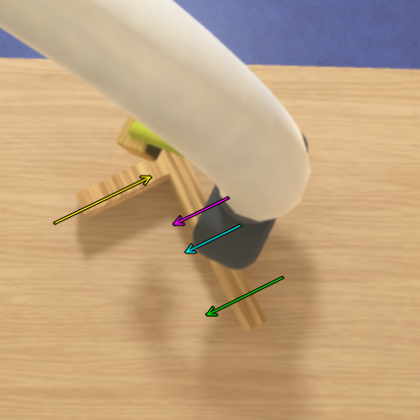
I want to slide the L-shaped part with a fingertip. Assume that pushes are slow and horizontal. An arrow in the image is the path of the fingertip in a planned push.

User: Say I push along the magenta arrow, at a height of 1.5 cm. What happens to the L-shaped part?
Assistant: It slides along with almost no turn.
